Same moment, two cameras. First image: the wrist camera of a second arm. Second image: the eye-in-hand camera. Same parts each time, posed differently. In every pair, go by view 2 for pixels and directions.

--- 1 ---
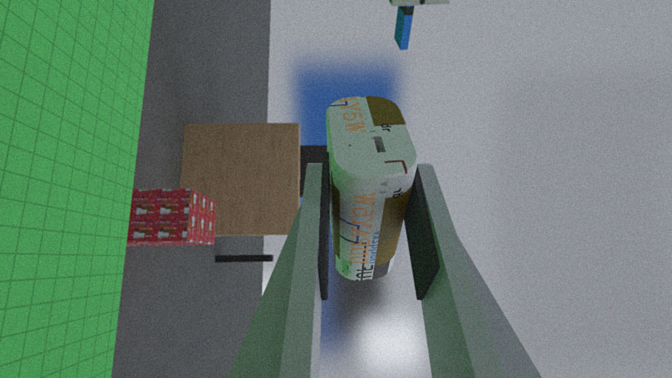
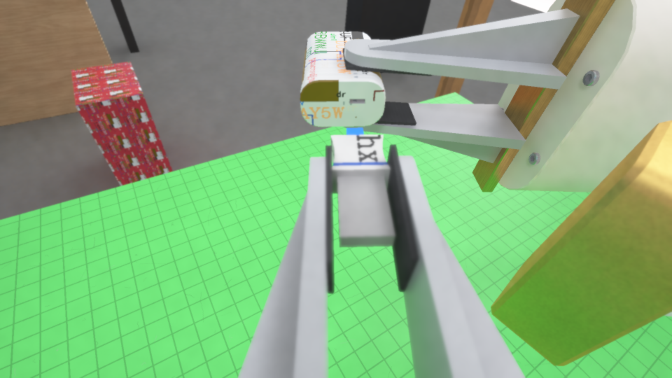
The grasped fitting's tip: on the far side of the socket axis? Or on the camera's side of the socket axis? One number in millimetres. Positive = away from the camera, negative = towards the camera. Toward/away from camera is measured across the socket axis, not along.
-2.6
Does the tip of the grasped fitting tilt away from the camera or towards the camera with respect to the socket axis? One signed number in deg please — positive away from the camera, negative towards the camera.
0
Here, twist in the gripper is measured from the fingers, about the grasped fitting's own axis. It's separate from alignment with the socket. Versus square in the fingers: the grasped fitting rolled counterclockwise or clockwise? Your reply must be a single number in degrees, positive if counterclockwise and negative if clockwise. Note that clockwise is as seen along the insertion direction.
0

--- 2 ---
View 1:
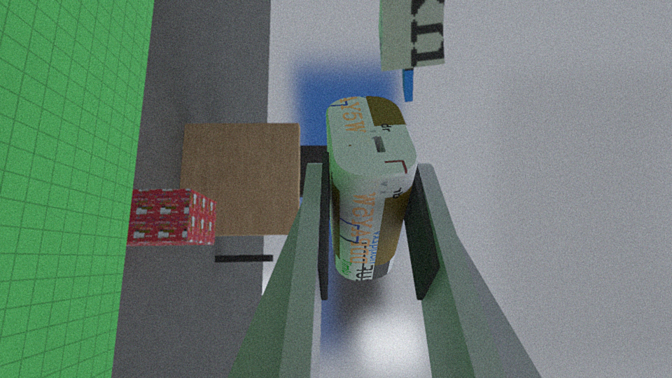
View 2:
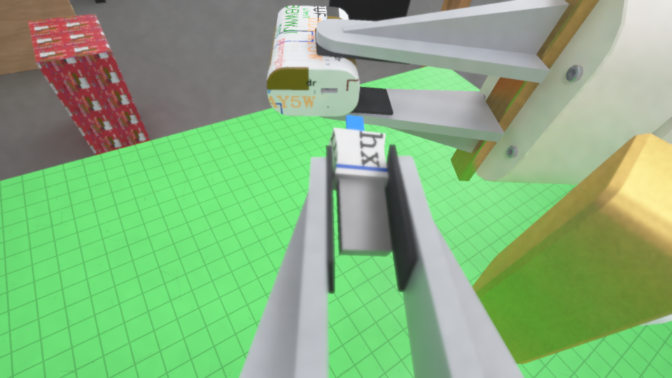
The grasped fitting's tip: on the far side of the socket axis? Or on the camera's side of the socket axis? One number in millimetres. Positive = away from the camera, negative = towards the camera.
-1.1
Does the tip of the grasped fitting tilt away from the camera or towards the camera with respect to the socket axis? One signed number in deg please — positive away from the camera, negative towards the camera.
-9
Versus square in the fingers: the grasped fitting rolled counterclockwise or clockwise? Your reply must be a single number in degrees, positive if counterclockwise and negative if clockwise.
-11

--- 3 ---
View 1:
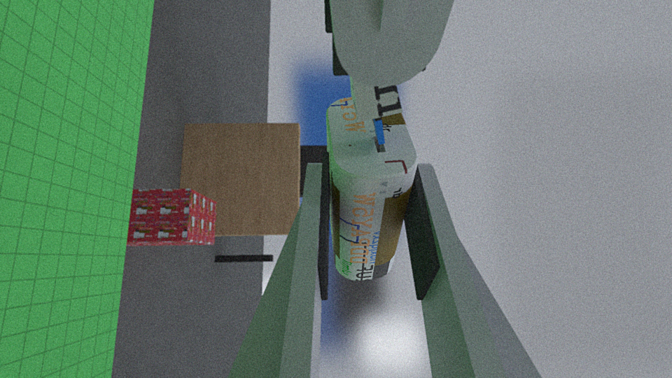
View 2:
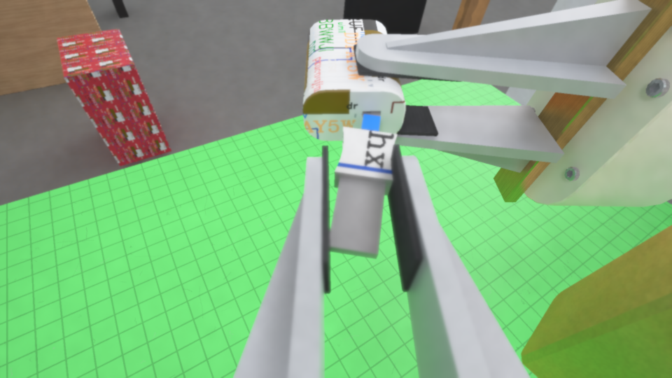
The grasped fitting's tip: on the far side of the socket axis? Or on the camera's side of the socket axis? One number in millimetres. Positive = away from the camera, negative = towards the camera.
-0.1
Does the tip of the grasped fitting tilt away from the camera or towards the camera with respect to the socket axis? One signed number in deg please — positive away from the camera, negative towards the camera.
-9
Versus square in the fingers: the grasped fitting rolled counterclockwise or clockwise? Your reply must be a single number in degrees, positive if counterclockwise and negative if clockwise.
0

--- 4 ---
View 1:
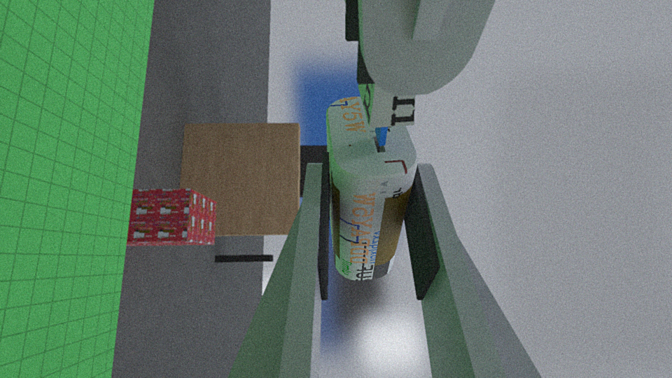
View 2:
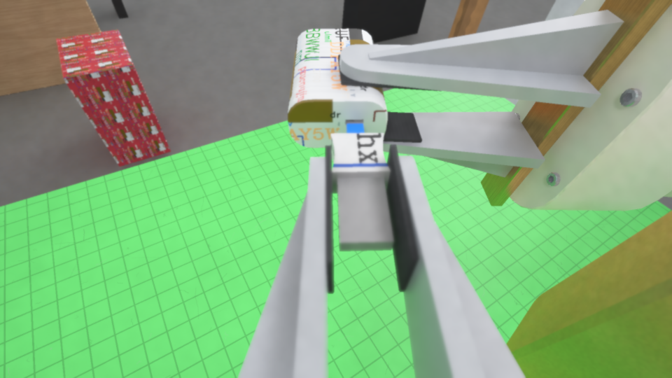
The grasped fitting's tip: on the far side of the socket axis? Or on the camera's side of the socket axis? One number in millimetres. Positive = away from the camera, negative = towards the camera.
0.0
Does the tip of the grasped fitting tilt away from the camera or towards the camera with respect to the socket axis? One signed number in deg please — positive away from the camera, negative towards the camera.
0
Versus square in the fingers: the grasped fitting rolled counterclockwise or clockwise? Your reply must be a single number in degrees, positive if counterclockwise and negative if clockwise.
0

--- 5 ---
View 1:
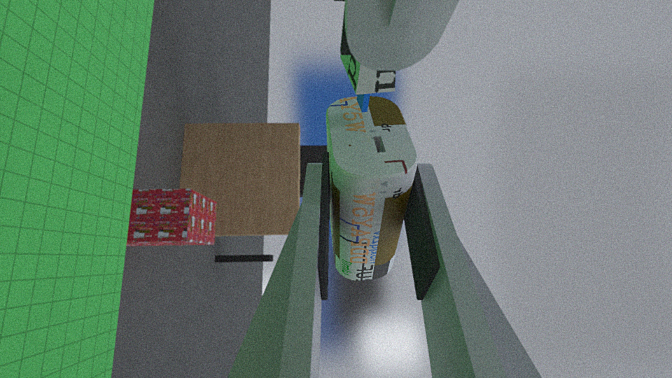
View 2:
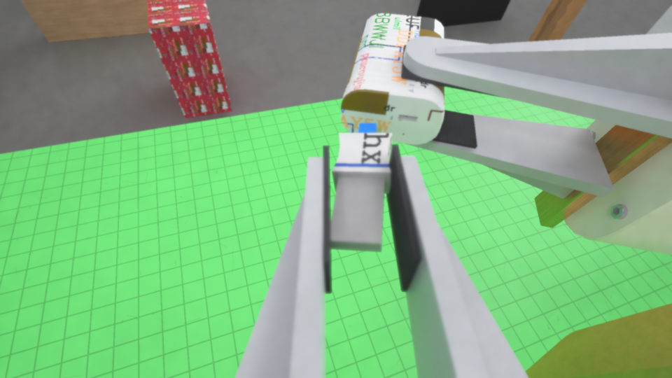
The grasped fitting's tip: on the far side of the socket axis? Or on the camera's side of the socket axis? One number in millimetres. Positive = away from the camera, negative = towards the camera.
2.2
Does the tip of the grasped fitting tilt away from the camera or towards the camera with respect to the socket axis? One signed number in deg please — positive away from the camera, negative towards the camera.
3
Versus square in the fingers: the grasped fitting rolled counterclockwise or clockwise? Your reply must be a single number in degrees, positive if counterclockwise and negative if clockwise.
7
